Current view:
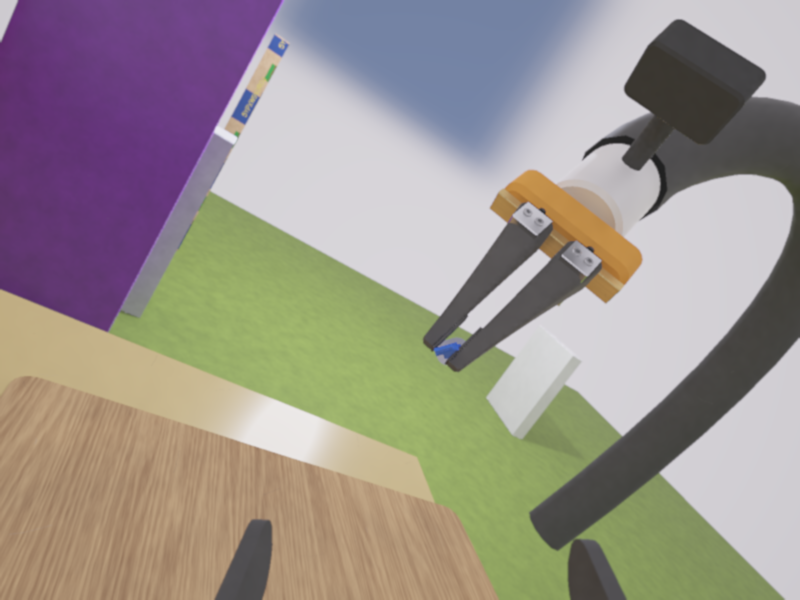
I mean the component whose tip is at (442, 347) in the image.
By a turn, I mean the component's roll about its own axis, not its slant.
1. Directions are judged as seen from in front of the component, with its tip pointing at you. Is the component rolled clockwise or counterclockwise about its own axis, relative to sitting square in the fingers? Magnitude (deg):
32° clockwise
